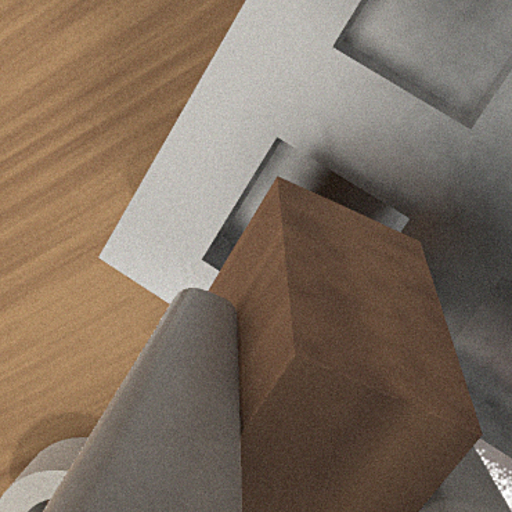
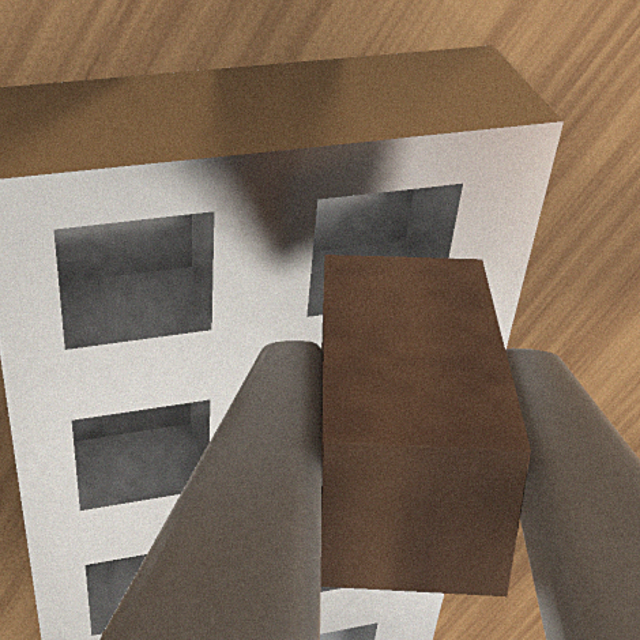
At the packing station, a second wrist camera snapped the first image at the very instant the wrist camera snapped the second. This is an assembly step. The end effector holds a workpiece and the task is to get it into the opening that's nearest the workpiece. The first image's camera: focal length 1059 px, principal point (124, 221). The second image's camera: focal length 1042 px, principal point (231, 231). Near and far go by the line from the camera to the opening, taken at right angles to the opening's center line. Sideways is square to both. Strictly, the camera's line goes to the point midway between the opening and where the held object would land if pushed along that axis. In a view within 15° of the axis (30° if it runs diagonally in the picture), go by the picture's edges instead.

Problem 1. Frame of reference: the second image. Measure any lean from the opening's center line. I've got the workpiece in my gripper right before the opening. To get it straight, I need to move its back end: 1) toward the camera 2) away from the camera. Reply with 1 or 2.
2

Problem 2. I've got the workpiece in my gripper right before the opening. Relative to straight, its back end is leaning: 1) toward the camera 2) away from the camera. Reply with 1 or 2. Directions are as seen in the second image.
1

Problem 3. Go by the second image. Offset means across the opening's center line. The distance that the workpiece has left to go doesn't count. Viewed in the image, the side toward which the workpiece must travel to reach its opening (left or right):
Right

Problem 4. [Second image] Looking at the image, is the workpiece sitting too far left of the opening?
Yes

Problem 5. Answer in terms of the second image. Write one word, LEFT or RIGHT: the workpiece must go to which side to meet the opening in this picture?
RIGHT

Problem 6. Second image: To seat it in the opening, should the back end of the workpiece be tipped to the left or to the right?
right

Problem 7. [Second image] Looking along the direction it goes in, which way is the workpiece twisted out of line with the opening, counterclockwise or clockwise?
It's twisted 2° counterclockwise out of line.

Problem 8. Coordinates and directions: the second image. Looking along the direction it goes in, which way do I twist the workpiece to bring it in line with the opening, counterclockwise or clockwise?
Twist it 2° clockwise.
